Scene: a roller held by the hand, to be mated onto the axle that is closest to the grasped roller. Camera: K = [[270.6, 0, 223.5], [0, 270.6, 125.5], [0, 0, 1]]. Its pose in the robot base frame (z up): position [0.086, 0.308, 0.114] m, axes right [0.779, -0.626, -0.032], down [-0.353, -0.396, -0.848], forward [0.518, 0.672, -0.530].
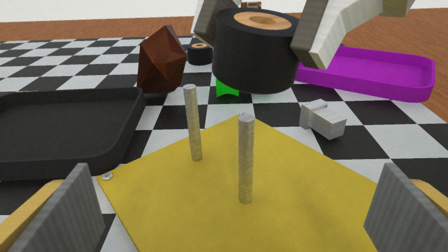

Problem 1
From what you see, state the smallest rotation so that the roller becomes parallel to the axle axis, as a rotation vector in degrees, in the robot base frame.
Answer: [-9, -3, 0]
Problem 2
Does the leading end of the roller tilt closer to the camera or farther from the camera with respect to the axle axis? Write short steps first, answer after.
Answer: If it were straight, the roller would be seen about 69° from end-on
It's seen about 65° from end-on
Its rear end leans 69 - 65 = 4° closer to the camera, so its leading end points farther from the camera
Answer: Farther
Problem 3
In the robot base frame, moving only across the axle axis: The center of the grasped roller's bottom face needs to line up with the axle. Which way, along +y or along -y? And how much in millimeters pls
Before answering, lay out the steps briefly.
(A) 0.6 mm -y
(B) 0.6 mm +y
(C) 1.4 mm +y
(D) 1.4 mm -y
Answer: Move right ≈ -2.2 mm, along [0.72, -0.69, 0.00]
Move farther from the camera ≈ -0.2 mm, along [0.69, 0.72, 0.00]
y: -2.2 × -0.69 + -0.2 × 0.72 = 1.4 mm
Answer: C
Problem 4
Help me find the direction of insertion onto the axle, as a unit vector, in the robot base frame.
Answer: [0.00, 0.00, -1.00]
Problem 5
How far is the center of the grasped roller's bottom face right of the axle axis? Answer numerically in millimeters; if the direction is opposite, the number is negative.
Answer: 2.2
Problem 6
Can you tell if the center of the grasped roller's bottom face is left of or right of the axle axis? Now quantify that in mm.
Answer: Right, 2.2 mm
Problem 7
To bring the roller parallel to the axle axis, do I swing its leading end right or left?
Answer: Right
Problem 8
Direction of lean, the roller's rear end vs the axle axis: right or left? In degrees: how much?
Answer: Right, 8°
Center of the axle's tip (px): (246, 117)
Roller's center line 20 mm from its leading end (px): (262, 22)
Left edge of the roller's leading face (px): (211, 68)
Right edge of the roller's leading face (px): (293, 79)
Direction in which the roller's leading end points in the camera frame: [-0.10, 0.80, 0.60]
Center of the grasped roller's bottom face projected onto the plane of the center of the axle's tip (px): (251, 117)
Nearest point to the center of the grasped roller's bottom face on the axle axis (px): (247, 74)
